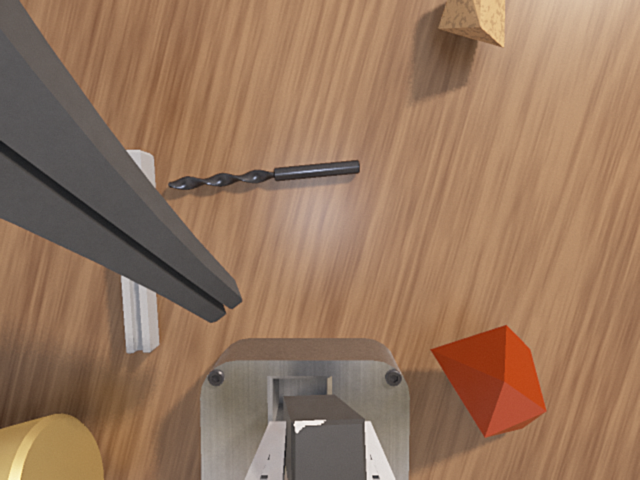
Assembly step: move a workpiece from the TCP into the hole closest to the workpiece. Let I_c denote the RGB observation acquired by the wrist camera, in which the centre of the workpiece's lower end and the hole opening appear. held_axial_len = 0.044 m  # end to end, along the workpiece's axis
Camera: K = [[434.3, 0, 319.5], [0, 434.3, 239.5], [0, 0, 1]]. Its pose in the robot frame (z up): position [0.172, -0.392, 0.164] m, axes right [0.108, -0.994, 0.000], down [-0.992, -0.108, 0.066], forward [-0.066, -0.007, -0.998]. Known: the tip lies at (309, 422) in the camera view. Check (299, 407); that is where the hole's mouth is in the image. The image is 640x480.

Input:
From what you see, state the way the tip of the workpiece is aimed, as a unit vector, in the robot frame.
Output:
[-0.30, 0.09, -0.95]
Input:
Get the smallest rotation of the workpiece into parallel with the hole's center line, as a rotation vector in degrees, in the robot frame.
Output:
[-5, -17, 0]
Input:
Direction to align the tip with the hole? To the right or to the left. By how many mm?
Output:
Left, 3.3 mm
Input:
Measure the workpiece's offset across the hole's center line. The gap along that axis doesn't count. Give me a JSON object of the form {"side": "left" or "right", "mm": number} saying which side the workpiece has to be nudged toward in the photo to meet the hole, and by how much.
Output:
{"side": "left", "mm": 3.3}
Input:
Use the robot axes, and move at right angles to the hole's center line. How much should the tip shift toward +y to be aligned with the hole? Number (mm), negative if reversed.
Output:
+3.3
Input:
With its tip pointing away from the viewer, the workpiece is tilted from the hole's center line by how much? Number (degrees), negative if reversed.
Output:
+17.2
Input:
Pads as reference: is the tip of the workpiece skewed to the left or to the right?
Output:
Left
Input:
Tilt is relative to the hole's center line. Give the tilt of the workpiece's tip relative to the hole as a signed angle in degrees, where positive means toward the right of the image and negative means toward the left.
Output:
-5.6°
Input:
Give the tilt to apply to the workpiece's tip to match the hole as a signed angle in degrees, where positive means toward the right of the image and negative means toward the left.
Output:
+5.6°
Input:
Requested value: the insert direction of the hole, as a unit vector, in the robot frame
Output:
[0.00, 0.00, -1.00]
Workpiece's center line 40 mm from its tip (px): (326, 456)
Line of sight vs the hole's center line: 25.0°
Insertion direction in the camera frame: [0.00, -0.07, 1.00]
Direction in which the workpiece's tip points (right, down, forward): [-0.12, 0.22, 0.97]
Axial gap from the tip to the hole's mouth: 9.8 mm
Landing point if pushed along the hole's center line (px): (309, 407)
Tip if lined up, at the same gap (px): (298, 421)
